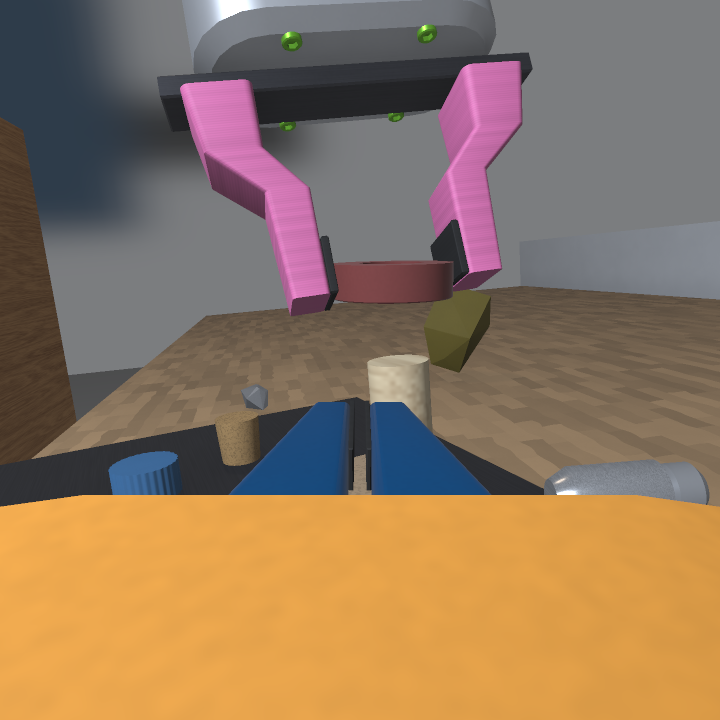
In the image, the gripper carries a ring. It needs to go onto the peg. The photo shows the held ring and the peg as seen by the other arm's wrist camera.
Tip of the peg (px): (397, 360)
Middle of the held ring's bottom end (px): (391, 297)
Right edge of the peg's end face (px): (428, 358)
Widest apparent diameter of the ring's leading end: 121 px
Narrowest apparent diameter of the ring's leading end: 12 px
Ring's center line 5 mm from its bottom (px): (391, 278)
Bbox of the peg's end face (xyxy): [367, 354, 428, 366]
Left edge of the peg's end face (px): (367, 362)
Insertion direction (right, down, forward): [0.08, 0.98, 0.18]
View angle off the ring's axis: 84°
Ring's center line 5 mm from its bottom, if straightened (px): (390, 278)
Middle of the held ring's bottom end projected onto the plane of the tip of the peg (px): (396, 359)
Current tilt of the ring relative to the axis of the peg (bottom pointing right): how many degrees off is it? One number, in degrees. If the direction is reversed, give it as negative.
-4
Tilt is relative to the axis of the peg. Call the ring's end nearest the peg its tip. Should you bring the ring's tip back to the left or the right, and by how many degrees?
The right, 4°
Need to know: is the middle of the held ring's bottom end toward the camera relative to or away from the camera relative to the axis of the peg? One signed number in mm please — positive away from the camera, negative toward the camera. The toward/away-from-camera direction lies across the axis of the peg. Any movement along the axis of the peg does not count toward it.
1.7
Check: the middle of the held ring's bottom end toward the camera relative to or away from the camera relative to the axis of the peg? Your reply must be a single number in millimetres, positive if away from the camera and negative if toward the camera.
1.7
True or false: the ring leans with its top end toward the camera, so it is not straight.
True
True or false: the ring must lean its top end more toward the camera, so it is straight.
False
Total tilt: 4°
